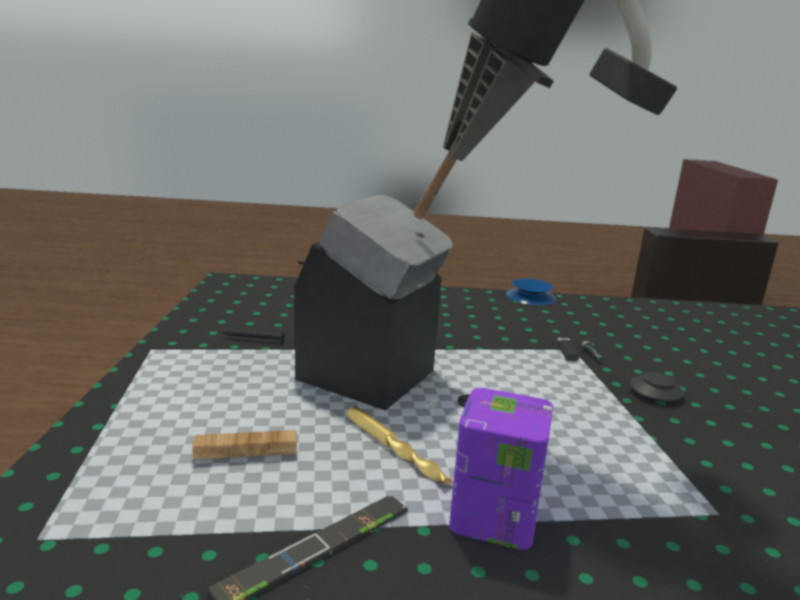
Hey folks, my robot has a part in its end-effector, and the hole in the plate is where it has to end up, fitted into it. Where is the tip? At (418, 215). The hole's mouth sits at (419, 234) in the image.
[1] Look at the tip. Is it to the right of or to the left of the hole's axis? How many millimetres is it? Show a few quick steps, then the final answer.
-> Tip at (418, 215), hole at (419, 234)
Gap along the axis ≈ 18.0 mm
Pushed straight in, it lands at (409, 232)
Its miss has a component of 10.2 px left
Scale that way ≈ 1.09 px/mm
Offset = 10.2 / 1.09 = 9.4 mm
Answer: left, 9.4 mm

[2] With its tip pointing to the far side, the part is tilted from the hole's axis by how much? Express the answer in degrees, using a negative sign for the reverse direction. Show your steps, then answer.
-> If it were straight, the part would be seen about 68° from end-on
It's seen about 61° from end-on
Its back end leans 68 - 61 = 7° to the near side, so its tip points to the far side
Answer: 7
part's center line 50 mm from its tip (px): (444, 171)
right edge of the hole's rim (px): (425, 237)
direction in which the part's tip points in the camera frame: [-0.42, 0.68, 0.60]
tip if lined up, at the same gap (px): (428, 218)
